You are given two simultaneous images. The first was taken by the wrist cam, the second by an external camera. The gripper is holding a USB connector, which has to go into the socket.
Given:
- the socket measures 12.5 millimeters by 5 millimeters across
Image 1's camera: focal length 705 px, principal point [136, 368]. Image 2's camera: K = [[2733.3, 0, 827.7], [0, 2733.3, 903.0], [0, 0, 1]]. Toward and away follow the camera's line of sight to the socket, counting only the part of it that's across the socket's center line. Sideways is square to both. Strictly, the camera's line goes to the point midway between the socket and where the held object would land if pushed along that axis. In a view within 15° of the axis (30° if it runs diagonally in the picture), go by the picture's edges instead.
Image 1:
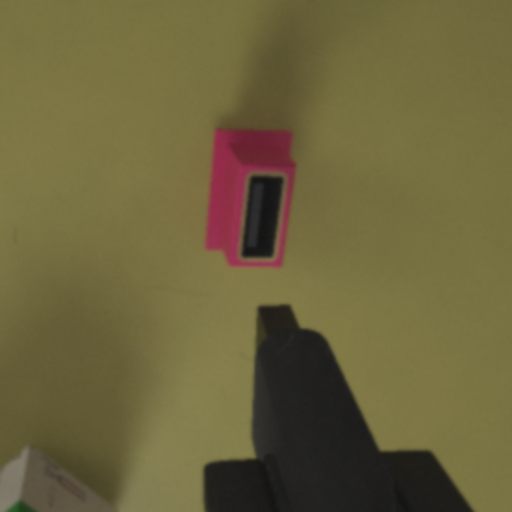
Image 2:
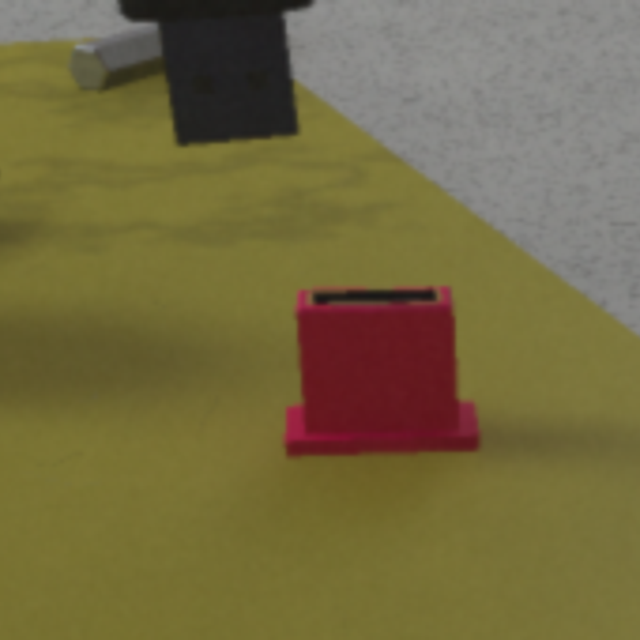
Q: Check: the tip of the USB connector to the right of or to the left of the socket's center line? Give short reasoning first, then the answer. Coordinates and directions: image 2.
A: Leading end at [237, 137], socket at [374, 296]
Gap along the axis ≈ 16.2 mm
Pushed straight in, it lands at [250, 299]
Its miss has a component of 124.3 px left
Scale that way ≈ 9.99 px/mm
Offset = 124.3 / 9.99 = 12.4 mm
Answer: left

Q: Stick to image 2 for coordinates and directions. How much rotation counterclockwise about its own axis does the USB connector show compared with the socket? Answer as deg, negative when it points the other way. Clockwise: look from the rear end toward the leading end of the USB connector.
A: 5

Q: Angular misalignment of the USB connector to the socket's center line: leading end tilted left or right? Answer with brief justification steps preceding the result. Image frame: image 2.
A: Leading end at [237, 137]
10 mm back along its center line: [222, 32]
If it were straight, that would be at [229, 32]
The difference has a component of 6.2 px left
At about 10.52 px/mm, that's 6.2 / 10.52 = 0.6 mm
Its rear end leans asin(0.6 / 10) = 3° that way, so its leading end points right
Answer: right
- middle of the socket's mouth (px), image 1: [262, 217]
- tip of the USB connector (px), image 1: [271, 343]
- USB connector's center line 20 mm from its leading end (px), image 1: [302, 433]
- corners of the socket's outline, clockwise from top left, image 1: [250, 175], [284, 176], [273, 258], [240, 257]
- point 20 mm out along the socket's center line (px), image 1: [291, 267]
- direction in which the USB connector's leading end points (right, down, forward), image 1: [-0.01, -0.54, 0.84]
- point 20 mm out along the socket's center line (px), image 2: [362, 96]
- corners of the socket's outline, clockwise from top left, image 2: [312, 292], [435, 289], [437, 301], [312, 304]
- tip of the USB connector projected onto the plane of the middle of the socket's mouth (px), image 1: [251, 295]

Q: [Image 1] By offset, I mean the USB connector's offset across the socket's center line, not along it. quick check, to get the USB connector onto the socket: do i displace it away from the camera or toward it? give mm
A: toward the camera, 10.7 mm

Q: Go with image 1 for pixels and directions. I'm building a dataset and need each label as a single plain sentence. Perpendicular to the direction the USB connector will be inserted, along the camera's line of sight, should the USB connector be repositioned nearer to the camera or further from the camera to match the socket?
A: It should be repositioned nearer to the camera.
